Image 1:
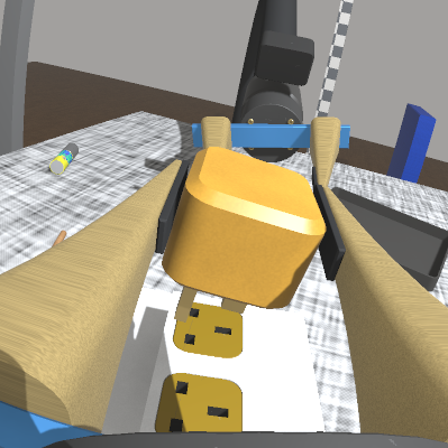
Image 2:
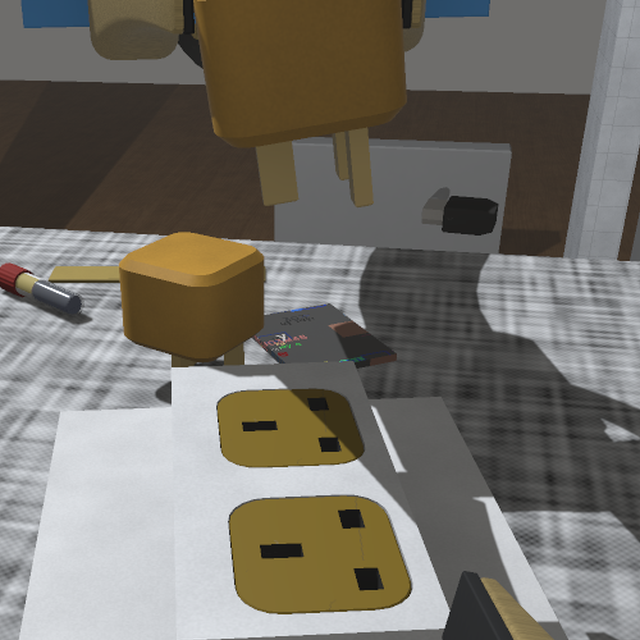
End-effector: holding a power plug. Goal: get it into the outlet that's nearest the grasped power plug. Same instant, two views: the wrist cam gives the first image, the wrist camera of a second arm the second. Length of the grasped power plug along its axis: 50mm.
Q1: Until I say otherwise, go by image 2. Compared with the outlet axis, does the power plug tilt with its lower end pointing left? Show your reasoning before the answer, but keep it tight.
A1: Lower end at [312, 196]
30 mm back along its center line: [297, 59]
If it were straight, that would be at [317, 57]
The difference has a component of 19.6 px left
At about 4.67 px/mm, that's 19.6 / 4.67 = 4.2 mm
Its tail end leans asin(4.2 / 30) = 8° that way, so its lower end points right
So: no

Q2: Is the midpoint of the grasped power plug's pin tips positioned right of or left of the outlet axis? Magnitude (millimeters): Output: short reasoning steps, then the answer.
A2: Lower end at [312, 196], outlet at [287, 424]
Gap along the axis ≈ 61.7 mm
Pushed straight in, it lands at [305, 429]
Its miss has a component of 17.7 px right
Scale that way ≈ 3.8 px/mm
Offset = 17.7 / 3.8 = 4.7 mm
So: 4.7 mm right

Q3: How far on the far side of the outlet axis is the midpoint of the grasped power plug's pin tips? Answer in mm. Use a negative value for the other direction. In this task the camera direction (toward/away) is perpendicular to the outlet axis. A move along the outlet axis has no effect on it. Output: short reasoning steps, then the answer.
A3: Image 2: lower end at [312, 196], outlet at [287, 424]
Image 1: lower end at [211, 302], outlet at [200, 409]
Let g be the gap along the axis, d the offset away from image 2's camera, and s the offset to the right in image 2
s ≈ 4.6 mm
In image 2 it looks 52.7 mm out along the axis: 0.87 g + 0.49 d = 52.7
In image 1 it looks 37.6 mm out along the axis: 0.58 g - 0.82 d + 0.03 s = 37.6
Solving: g = 61.7 mm, d = -2.0 mm
So: -2.0
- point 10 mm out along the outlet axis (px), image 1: [203, 396]
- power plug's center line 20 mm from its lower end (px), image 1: [228, 258]
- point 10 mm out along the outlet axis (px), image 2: [288, 391]
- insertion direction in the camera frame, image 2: [0.02, 0.86, 0.52]
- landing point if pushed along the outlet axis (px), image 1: [191, 403]
